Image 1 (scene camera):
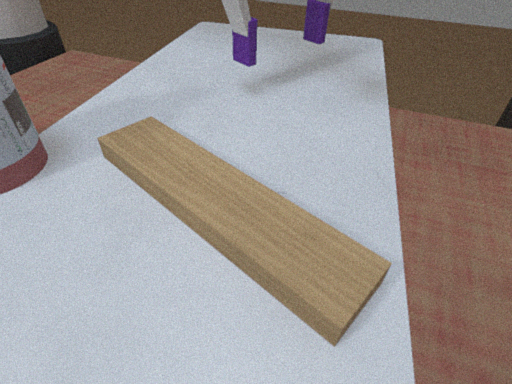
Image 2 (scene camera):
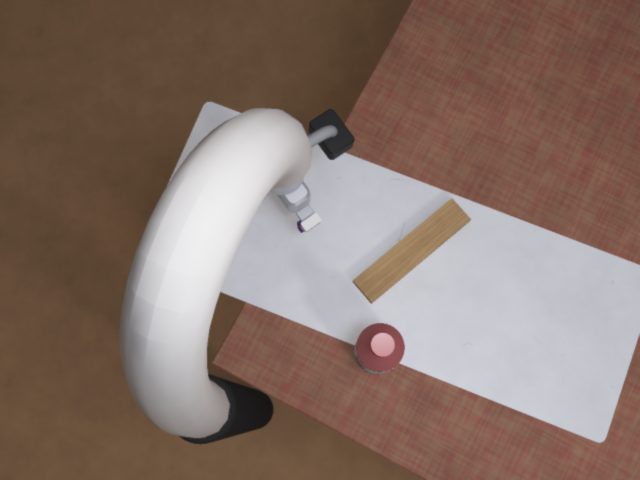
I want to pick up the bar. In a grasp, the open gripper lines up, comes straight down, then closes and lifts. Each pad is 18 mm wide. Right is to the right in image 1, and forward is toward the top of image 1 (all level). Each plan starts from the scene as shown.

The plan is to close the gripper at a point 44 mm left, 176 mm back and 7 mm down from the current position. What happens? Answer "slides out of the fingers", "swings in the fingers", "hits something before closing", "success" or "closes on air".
closes on air

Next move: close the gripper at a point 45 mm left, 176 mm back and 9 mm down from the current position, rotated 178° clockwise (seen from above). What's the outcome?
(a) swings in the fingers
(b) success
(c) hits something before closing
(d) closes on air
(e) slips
d

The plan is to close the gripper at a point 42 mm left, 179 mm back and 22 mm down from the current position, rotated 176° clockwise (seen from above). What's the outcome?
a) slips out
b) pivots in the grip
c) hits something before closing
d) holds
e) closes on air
d
